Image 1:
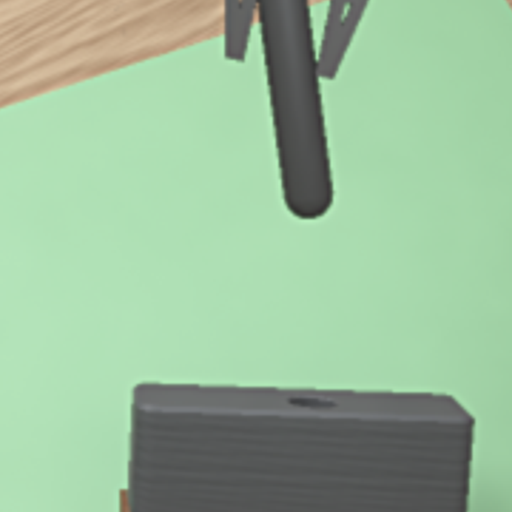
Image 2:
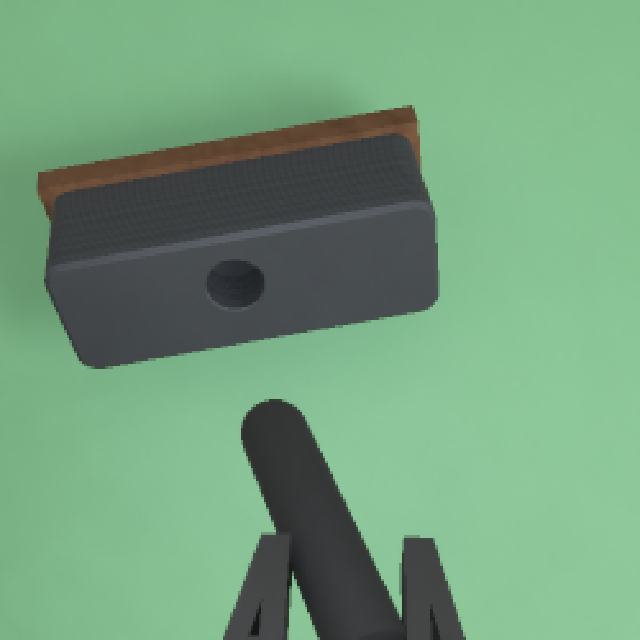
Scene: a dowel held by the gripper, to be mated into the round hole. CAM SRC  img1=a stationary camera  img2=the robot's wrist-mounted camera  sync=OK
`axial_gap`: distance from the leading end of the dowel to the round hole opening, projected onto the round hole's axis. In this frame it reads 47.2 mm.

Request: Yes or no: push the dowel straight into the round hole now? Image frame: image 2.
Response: No. Swing the dowel's tail end 11° left and 4° to the far side, pivoting on its leading end. Move the dowel 0.35 cm left and 0.56 cm to the far side. Then guide it straight in.
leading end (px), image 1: (311, 218)
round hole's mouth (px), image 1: (312, 401)
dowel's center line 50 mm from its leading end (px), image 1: (284, 15)
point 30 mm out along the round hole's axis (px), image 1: (320, 284)
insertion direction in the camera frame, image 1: [-0.04, 0.98, 0.18]
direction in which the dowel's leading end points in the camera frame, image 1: [0.16, 0.96, 0.22]
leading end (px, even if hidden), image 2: (265, 413)
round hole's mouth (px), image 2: (235, 286)
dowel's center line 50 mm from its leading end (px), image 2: (355, 618)
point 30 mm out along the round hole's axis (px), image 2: (243, 376)
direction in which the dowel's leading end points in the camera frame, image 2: [-0.33, -0.70, 0.64]
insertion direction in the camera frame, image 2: [-0.13, -0.77, 0.62]
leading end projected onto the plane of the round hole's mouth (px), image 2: (249, 262)
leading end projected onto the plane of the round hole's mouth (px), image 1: (299, 405)
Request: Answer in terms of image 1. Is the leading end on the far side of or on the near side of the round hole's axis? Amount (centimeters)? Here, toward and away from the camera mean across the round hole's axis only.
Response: near side, 0.58 cm
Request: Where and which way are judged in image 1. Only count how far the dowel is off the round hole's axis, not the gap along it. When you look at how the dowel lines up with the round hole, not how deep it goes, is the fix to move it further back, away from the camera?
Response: Yes
